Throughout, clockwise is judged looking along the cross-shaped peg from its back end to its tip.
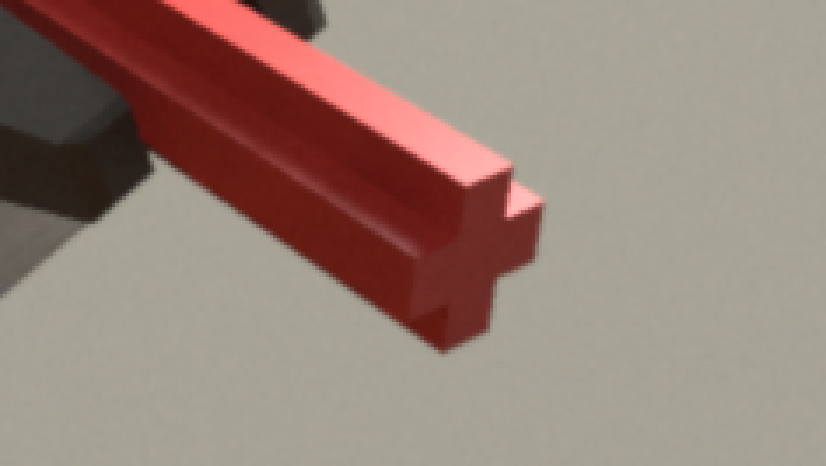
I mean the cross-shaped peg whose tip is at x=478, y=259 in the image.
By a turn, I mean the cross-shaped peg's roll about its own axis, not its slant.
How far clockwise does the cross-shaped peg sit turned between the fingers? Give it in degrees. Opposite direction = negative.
-26.0
